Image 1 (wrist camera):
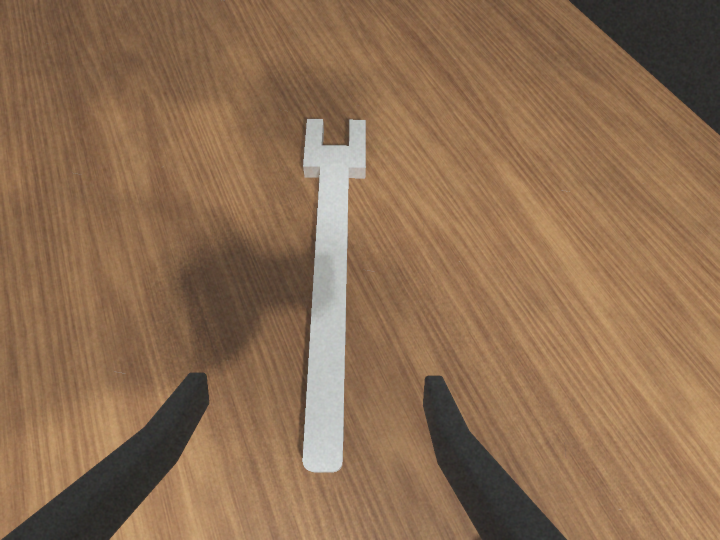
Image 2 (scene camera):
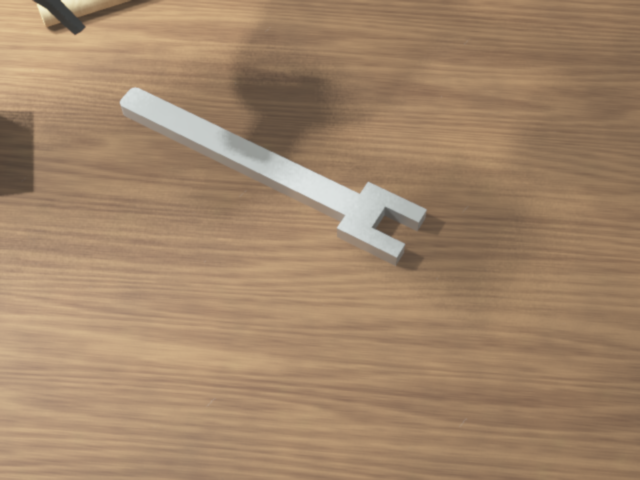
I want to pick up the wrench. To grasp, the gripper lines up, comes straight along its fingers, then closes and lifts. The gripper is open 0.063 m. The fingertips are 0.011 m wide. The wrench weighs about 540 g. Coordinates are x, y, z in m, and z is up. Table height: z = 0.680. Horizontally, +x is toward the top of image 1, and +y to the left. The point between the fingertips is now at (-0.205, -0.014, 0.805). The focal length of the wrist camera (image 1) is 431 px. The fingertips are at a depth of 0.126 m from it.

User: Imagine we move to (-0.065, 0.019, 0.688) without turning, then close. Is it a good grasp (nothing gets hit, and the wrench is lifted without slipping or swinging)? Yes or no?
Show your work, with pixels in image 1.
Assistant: Open fingertips: (241, 216) and (334, 218)
Their height above the table: 0.008 m
Way in: a finger hits the wrench at (340, 229).
Answer: No

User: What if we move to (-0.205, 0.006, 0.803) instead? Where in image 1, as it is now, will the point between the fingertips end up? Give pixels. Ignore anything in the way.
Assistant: (247, 391)

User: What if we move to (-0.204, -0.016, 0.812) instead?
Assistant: (322, 381)
